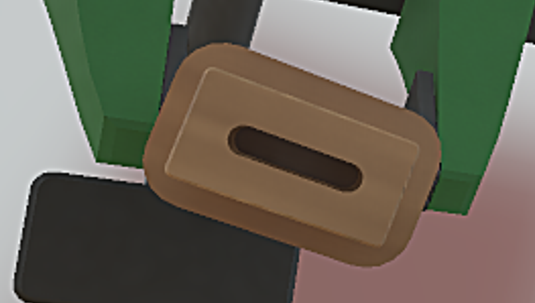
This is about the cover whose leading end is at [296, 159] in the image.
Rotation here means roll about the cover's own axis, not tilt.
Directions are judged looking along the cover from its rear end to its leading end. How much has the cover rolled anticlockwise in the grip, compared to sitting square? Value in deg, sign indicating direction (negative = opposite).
11.6
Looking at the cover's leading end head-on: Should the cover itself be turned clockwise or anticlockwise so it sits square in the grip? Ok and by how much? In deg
Anticlockwise, 11.6°
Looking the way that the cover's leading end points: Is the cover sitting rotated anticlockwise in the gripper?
Yes
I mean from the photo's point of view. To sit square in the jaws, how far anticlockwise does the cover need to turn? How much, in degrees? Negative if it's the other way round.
11.6
